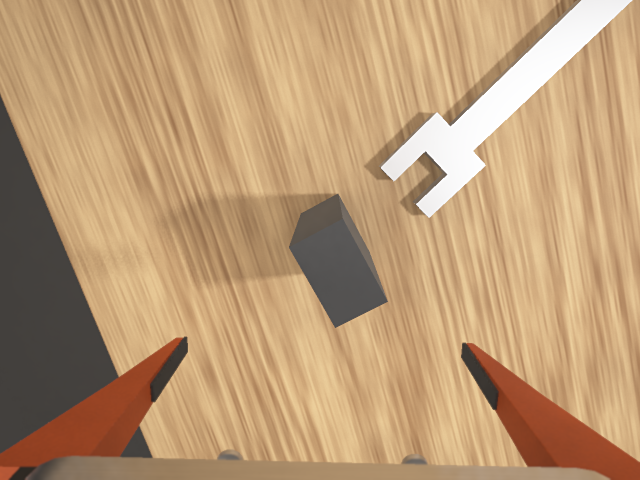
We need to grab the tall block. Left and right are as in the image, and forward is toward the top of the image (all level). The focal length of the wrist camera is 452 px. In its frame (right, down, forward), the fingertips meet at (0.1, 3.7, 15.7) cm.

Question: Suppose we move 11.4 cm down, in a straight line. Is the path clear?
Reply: Yes.

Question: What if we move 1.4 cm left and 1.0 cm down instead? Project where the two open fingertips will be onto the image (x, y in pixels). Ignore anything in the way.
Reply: (157, 331) and (413, 336)

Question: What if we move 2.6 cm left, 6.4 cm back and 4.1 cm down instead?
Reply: (167, 430) and (369, 434)

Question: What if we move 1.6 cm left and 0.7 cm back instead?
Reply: (145, 363) and (414, 368)

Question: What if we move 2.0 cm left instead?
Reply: (131, 343) and (403, 349)
